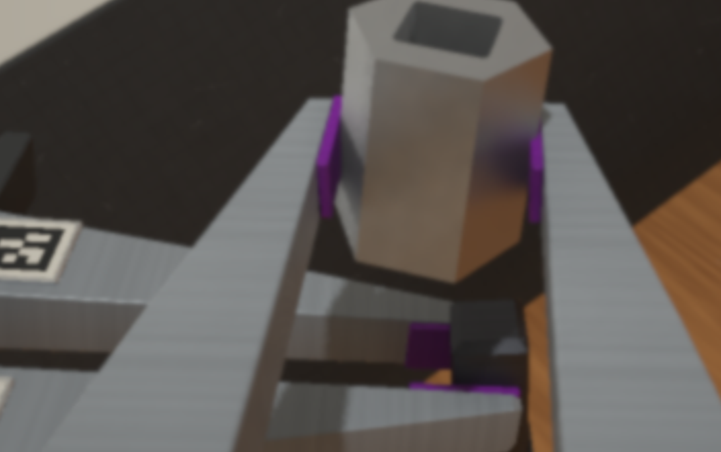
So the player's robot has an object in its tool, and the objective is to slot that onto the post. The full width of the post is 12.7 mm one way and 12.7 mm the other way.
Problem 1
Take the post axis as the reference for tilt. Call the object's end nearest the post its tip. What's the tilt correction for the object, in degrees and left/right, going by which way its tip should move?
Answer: 7° right
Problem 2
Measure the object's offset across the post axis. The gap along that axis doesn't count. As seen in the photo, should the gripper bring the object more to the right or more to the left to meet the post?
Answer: It should bring it more to the right.
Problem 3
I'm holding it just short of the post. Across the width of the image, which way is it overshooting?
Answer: To the left.
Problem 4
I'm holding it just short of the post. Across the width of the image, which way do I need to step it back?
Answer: To the right.
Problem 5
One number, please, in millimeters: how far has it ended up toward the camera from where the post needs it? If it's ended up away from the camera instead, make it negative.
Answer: +8 mm
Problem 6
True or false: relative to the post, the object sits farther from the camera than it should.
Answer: False
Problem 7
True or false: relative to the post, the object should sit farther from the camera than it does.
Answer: True
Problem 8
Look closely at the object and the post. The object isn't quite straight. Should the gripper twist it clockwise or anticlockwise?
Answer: anticlockwise
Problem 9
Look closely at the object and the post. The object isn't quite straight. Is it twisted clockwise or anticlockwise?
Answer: clockwise
